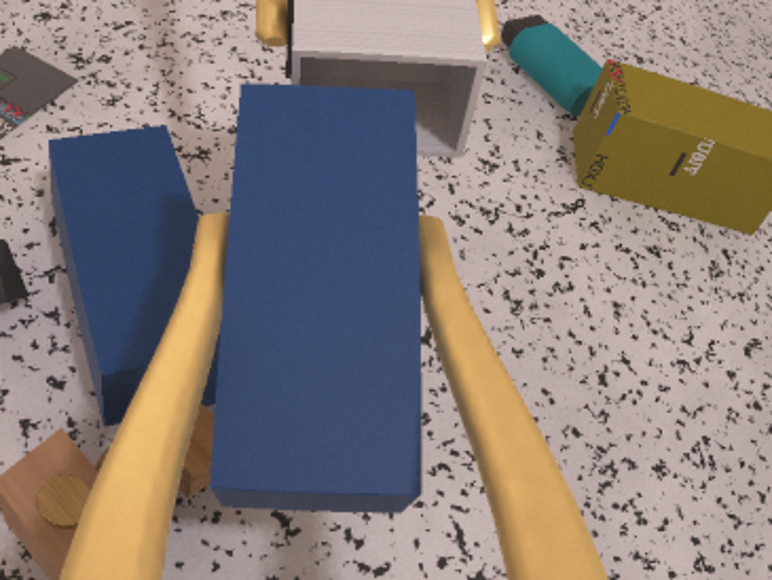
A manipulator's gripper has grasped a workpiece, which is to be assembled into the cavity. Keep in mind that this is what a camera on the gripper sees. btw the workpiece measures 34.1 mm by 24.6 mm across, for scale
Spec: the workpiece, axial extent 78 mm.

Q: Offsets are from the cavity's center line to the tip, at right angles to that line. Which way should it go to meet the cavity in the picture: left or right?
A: Right
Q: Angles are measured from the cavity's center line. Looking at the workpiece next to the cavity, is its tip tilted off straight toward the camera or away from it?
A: Its tip is tilted off toward the camera.
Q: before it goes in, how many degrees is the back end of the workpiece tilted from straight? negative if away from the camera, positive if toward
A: -11°
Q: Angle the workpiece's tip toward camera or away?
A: away
